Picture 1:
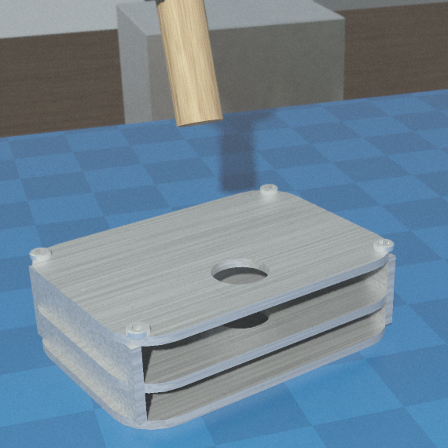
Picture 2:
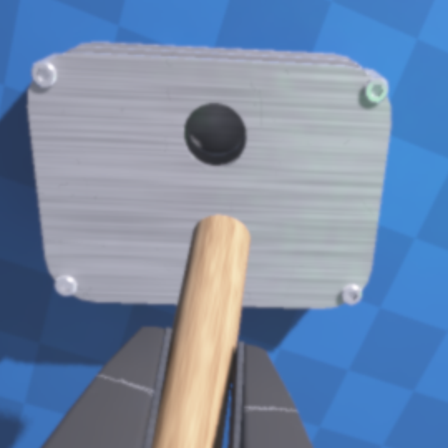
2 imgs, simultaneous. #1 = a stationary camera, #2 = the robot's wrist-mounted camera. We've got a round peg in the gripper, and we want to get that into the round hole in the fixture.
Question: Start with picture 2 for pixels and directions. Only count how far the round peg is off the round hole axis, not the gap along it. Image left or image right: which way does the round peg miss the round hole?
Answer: Image right
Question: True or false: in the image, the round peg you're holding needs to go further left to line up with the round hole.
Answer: True
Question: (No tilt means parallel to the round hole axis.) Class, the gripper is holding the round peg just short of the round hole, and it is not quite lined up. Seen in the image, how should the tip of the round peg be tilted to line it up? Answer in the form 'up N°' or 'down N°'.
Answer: down 22°
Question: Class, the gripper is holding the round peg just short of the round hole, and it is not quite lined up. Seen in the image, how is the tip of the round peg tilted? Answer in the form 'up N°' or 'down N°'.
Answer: up 22°
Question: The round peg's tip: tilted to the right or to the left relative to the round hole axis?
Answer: Right
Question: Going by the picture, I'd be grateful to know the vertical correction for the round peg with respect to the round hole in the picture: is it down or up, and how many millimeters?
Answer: Up, 14 mm
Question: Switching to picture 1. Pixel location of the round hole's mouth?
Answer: [240, 271]
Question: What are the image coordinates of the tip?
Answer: [200, 123]
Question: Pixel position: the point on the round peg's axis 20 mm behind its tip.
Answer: [188, 53]
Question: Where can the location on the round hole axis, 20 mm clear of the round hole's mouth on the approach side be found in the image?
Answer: [238, 209]
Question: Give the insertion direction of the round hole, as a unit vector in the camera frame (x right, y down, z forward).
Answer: [0.01, 0.88, 0.47]
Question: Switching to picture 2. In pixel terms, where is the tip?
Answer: [221, 238]
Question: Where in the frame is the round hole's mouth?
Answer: [215, 136]
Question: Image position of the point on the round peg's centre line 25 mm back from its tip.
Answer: [207, 316]
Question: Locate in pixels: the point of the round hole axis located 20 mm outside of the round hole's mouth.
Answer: [212, 153]
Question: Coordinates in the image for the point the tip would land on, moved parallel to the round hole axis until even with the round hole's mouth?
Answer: [224, 187]
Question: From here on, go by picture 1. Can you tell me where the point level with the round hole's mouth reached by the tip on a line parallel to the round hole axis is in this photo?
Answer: [205, 257]
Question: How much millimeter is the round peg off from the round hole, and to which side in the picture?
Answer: 10 mm to the left
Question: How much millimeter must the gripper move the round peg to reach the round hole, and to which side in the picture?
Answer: 10 mm to the right
